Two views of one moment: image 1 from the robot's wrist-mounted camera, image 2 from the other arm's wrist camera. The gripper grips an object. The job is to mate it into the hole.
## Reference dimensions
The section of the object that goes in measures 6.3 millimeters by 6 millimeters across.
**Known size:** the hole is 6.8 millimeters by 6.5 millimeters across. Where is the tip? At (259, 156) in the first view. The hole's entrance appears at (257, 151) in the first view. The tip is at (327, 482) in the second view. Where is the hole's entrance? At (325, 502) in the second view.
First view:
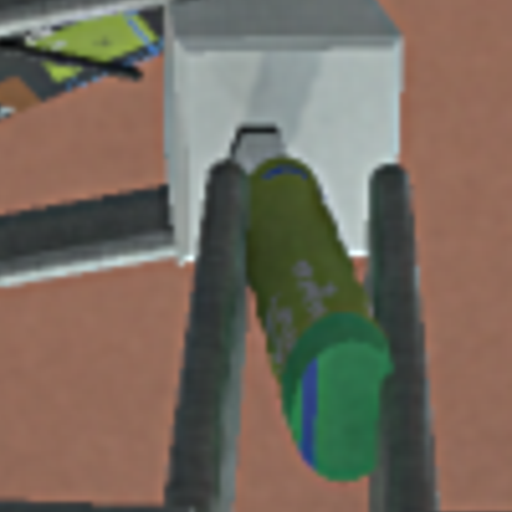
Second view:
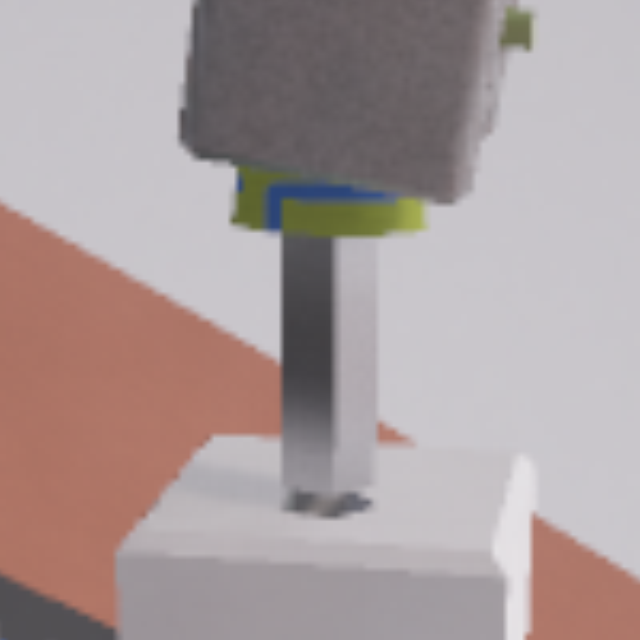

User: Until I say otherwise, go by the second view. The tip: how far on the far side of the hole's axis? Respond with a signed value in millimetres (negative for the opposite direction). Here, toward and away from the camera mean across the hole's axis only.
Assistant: 0.0
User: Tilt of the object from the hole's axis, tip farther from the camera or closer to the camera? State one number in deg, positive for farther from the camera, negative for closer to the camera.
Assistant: -1
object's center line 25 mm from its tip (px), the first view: (291, 249)
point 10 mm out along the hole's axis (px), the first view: (267, 184)
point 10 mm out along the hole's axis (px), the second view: (326, 360)
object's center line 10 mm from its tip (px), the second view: (328, 339)
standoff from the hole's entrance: 1.4 mm
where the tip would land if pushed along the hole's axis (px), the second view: (326, 502)
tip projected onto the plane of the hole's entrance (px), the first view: (257, 152)
